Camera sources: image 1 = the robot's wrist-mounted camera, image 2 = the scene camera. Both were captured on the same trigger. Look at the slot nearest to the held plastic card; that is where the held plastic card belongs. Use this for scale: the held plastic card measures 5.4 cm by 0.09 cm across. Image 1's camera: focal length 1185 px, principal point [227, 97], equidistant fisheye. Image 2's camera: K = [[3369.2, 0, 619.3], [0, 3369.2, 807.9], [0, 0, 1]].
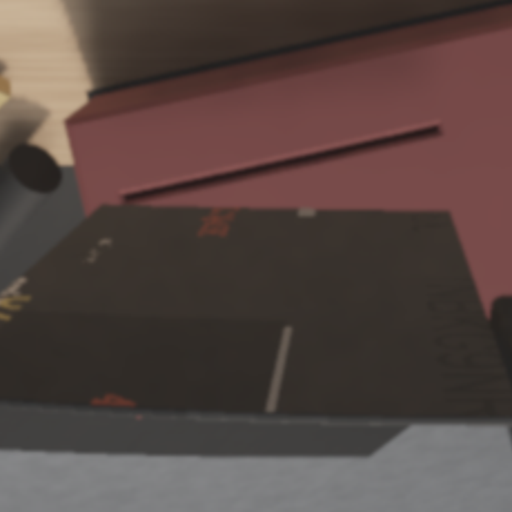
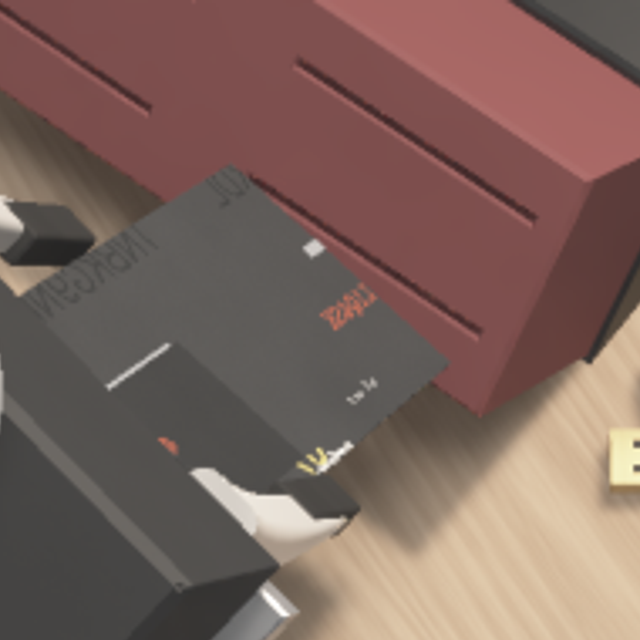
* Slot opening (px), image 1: [281, 164]
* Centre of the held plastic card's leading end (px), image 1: [273, 210]
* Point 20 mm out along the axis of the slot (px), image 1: [287, 182]
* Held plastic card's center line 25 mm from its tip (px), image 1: [259, 248]
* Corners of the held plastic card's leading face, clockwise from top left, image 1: [110, 204], [440, 210], [440, 215], [110, 209]
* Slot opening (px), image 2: [362, 255]
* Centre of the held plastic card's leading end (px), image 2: [340, 264]
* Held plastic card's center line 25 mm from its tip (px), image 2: [284, 305]
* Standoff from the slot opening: 16.4 mm
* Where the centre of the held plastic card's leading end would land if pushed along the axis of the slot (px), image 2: [383, 244]
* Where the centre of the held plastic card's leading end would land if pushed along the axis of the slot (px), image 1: [269, 193]

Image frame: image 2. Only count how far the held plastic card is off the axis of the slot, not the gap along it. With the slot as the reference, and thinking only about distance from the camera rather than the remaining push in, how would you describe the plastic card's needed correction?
Further from the camera

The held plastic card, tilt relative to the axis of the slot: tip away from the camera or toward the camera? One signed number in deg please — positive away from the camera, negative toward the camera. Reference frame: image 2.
+4

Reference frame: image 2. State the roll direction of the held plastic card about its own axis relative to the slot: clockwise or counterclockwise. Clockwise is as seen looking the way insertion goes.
Clockwise

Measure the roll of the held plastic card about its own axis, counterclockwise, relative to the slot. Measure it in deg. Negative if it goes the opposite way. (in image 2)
-13

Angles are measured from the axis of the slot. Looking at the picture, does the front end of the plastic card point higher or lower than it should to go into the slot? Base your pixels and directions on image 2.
higher
